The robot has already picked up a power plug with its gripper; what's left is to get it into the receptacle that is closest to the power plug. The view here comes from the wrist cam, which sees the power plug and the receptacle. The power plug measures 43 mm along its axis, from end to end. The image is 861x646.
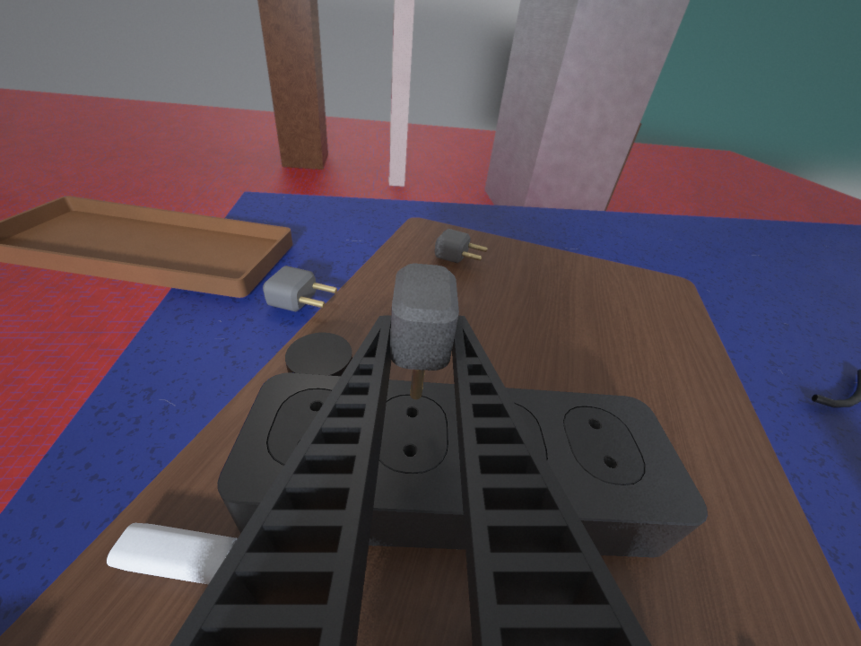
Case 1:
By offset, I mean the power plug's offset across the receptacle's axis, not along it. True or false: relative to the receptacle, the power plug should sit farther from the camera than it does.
False

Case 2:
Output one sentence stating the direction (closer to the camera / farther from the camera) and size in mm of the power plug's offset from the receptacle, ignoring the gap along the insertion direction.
The power plug is 6 mm farther from the camera.
